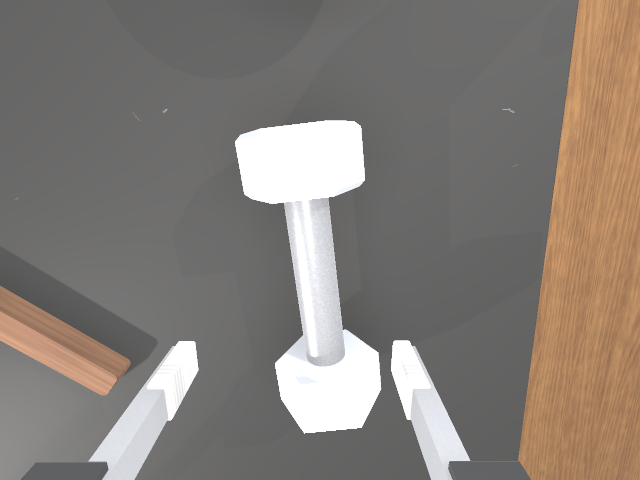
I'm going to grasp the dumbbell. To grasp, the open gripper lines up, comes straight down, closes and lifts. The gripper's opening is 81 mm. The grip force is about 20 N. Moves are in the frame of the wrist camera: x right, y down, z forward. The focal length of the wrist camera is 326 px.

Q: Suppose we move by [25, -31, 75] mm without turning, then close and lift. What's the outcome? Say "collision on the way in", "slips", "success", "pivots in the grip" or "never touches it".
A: success

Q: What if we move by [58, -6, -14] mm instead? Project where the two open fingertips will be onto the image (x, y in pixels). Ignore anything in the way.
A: [337, 352] and [553, 352]

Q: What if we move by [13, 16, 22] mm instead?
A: [242, 373] and [409, 373]
